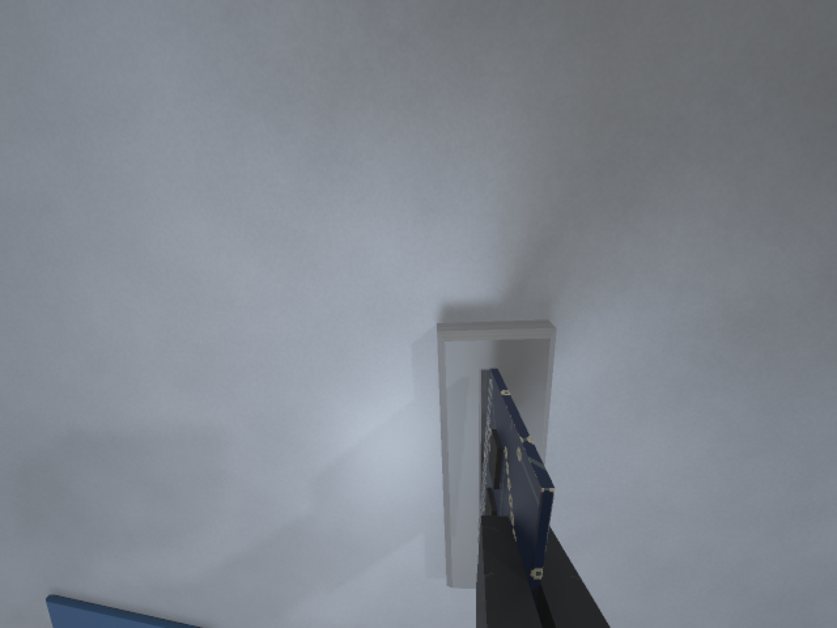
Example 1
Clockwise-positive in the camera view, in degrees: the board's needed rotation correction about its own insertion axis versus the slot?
-3.0°
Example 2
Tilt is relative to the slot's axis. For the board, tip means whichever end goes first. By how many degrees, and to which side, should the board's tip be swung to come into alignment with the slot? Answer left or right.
2.3 degrees, right
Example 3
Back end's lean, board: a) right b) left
a
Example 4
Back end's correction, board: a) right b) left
b
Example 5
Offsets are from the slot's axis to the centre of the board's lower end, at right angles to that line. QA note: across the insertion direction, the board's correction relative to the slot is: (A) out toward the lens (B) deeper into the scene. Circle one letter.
B
